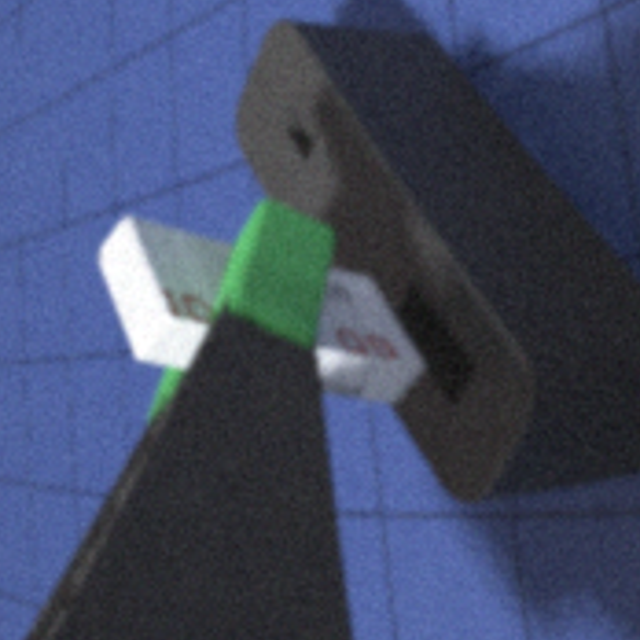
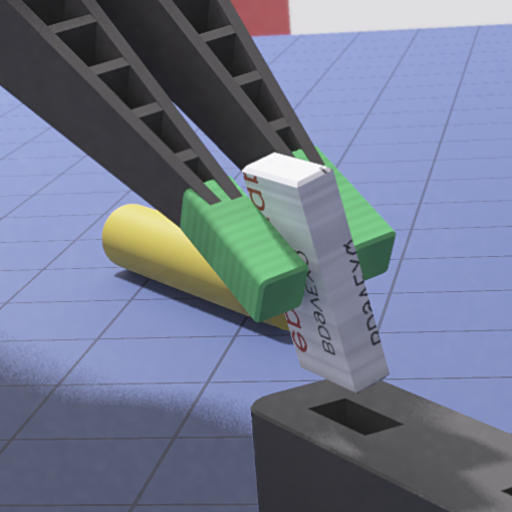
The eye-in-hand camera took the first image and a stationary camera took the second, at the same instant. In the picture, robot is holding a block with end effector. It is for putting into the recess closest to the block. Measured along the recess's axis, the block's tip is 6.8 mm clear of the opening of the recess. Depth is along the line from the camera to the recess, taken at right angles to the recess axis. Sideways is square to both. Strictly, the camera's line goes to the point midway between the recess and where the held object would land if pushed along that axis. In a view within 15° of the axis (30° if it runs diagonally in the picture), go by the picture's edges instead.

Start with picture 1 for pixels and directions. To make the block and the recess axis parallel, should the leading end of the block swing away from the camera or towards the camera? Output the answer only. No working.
towards
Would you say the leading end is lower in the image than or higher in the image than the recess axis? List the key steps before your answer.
Leading end at [385, 340], recess at [432, 343]
Gap along the axis ≈ 6.8 mm
Pushed straight in, it lands at [437, 337]
Its miss has a component of 5.2 px up in the image
Scale that way ≈ 8.47 px/mm
Offset = 5.2 / 8.47 = 0.6 mm
Answer: higher
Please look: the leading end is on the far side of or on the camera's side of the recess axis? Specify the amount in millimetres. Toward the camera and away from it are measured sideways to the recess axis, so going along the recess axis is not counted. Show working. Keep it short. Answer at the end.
Picture 1: leading end at [385, 340], recess at [432, 343]
Picture 2: leading end at [345, 373], recess at [354, 416]
Let g be the gap along the axis, d the offset away from picture 1's camera, and s the offset downward in picture 1
s ≈ -0.6 mm
In picture 1 it looks 5.1 mm out along the axis: 0.83 g + 0.56 d = 5.1
In picture 2 it looks -1.0 mm across the axis (right is positive): 0.98 d + 0.19 s = -1.0
Solving: g = 6.8 mm, d = -0.9 mm
Answer: camera's side, 0.9 mm
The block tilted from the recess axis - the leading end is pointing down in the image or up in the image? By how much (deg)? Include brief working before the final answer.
Leading end at [385, 340]
30 mm back along its center line: [154, 290]
If it were straight, that would be at [127, 342]
The difference has a component of 51.8 px up in the image
At about 9.73 px/mm, that's 51.8 / 9.73 = 5.3 mm
Its rear end leans asin(5.3 / 30) = 10° that way, so its leading end points down in the image
Answer: down, 10°
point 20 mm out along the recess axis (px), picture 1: [273, 349]
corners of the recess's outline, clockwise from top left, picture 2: [307, 408], [345, 398], [404, 424], [365, 435]
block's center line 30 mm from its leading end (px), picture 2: [291, 186]
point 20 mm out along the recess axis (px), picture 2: [346, 285]
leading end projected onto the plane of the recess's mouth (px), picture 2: [348, 417]
